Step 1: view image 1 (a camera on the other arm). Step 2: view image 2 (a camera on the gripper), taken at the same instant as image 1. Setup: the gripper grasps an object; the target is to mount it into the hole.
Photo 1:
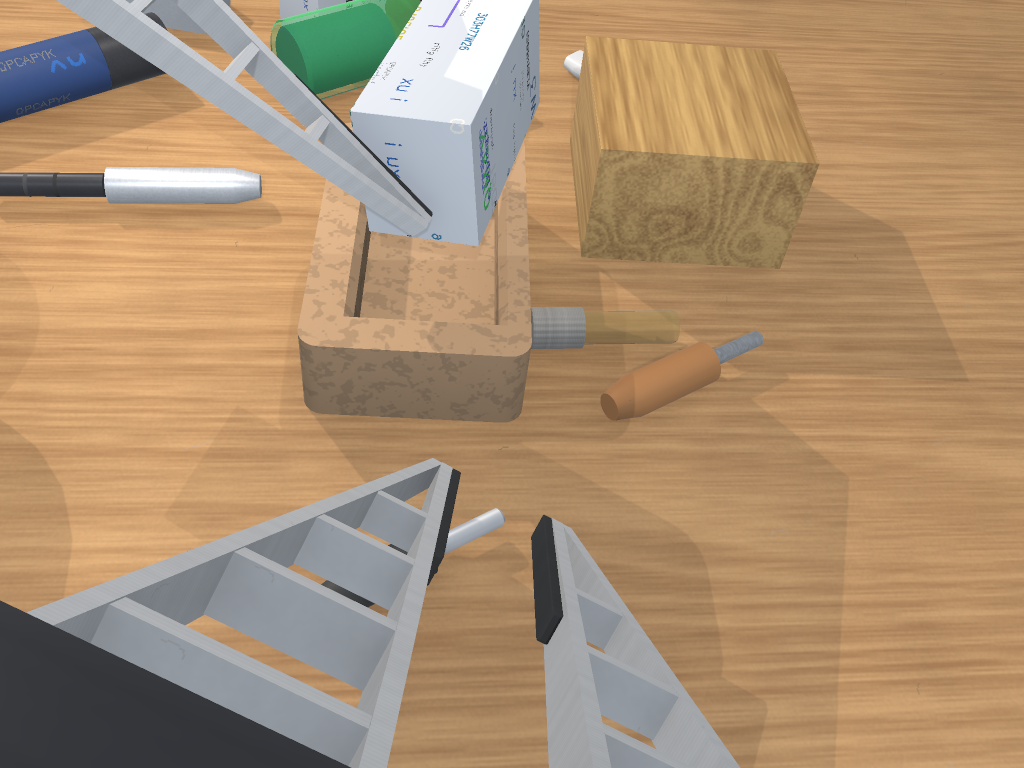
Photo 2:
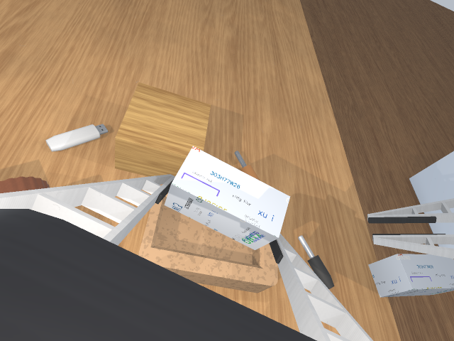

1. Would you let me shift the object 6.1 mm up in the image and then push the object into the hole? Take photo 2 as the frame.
No. That move goes the wrong way. Swing the object's top 7° up in the image, pivoting on its bottom. Roll it 15° counterclockwise, as seen from its top. Shift the object 6.1 mm down in the image. Then slide it straight in.
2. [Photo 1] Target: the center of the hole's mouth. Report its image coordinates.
(432, 221)
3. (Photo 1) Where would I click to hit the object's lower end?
(460, 162)
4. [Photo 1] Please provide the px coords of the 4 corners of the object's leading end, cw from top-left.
(445, 92), (539, 102), (478, 246), (369, 231)
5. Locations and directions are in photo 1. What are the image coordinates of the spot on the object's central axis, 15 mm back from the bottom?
(456, 105)
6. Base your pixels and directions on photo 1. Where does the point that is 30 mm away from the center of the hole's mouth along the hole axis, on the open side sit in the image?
(437, 115)
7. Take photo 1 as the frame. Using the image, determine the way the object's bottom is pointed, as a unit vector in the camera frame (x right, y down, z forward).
[0.03, 0.68, 0.73]
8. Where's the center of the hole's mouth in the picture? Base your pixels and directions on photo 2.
(213, 229)
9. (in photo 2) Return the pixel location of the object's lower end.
(218, 209)
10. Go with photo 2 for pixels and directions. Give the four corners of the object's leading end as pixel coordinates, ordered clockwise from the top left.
(183, 171), (266, 213), (255, 250), (164, 205)
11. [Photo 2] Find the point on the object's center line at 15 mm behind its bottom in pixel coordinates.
(225, 200)
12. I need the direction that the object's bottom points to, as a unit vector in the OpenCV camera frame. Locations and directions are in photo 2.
[-0.30, 0.44, 0.84]
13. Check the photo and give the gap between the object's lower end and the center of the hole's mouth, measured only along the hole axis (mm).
16.3
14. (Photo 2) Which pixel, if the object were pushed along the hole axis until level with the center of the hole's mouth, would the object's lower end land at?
(210, 220)
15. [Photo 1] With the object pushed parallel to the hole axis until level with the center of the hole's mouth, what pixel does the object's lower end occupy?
(457, 217)
